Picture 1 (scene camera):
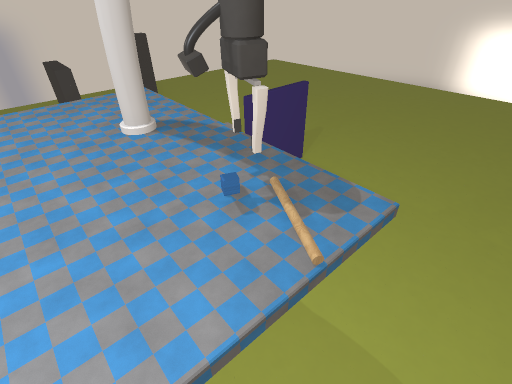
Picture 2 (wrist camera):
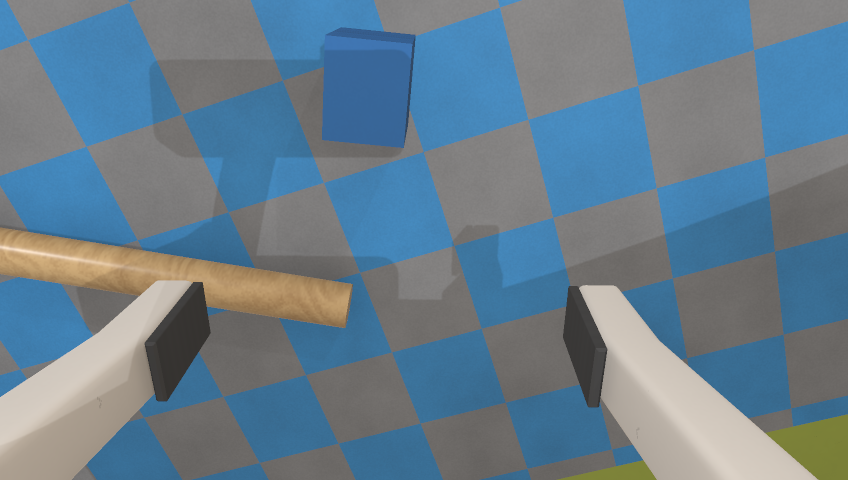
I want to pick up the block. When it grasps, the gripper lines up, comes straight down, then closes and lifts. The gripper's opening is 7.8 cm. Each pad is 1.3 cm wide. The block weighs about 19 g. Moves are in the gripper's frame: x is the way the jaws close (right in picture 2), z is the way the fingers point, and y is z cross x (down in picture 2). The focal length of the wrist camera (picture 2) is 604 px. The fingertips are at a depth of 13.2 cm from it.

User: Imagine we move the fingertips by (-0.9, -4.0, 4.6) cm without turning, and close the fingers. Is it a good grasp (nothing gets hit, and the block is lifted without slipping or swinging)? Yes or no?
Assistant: No

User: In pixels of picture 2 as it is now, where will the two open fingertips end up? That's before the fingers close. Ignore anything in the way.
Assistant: (213, 88) and (510, 90)
